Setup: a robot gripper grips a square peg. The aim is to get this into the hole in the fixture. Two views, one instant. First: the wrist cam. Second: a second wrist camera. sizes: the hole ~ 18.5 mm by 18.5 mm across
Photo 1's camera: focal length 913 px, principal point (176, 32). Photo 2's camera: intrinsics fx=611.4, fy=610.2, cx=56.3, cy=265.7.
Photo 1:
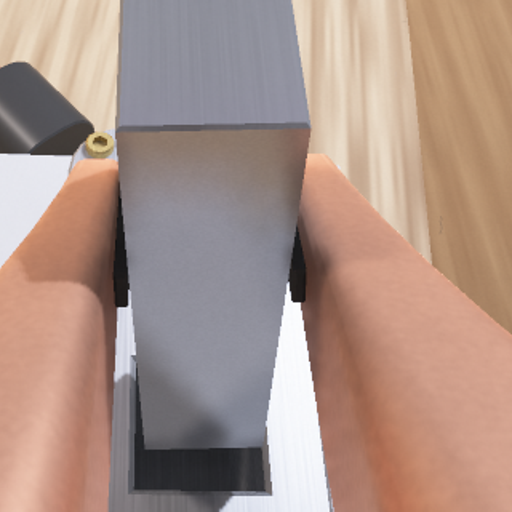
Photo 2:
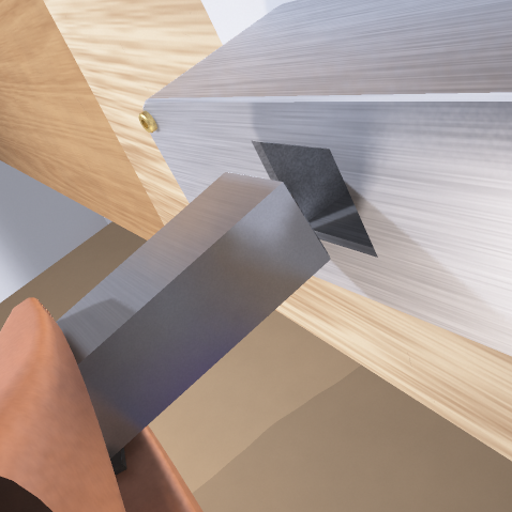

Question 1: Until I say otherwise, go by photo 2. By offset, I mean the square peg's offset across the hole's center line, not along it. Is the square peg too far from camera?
Yes

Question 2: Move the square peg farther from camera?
No

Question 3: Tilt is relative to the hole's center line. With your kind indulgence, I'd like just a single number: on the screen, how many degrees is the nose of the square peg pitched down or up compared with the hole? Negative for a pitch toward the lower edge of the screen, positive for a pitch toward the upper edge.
+5°

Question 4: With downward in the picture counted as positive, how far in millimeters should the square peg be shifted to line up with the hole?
+1.1 mm
